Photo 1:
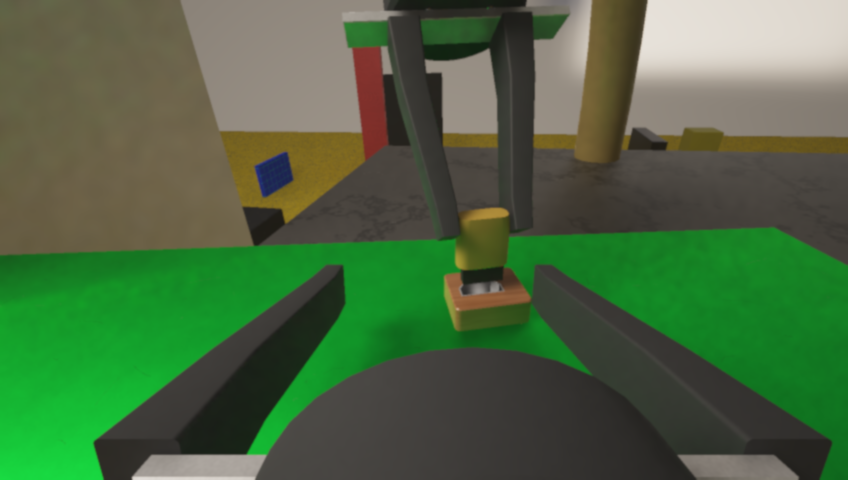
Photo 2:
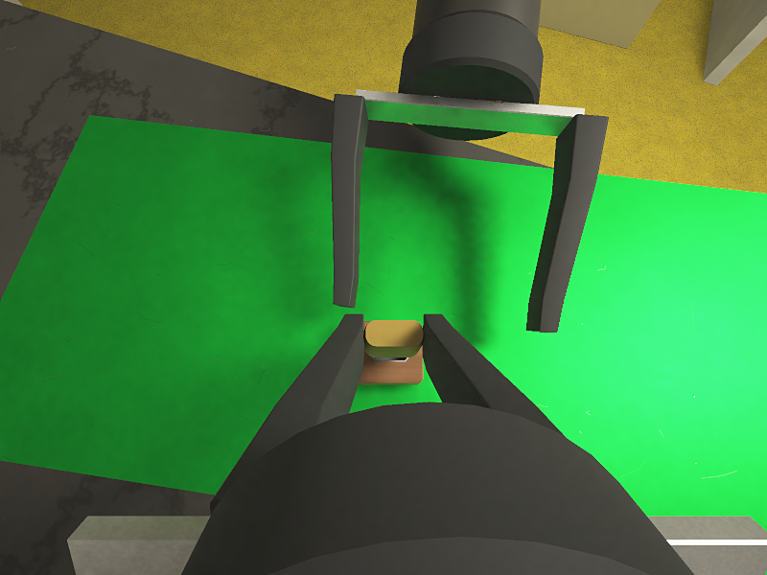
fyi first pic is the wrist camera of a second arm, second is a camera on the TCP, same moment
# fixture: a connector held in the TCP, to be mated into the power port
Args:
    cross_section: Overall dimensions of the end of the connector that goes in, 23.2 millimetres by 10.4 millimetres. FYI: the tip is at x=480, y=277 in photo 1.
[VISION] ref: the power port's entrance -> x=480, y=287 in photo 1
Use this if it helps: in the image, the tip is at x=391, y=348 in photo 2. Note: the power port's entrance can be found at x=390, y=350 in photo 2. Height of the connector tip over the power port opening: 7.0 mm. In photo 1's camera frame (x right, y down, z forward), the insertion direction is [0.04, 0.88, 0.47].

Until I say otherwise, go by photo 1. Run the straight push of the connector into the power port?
Yes. It's lined up and straight, so guide it straight in.
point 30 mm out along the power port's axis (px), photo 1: x=482, y=242
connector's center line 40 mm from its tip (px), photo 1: x=483, y=214
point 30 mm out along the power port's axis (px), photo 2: x=392, y=340
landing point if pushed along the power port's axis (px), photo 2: x=390, y=350
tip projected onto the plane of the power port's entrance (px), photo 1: x=479, y=287
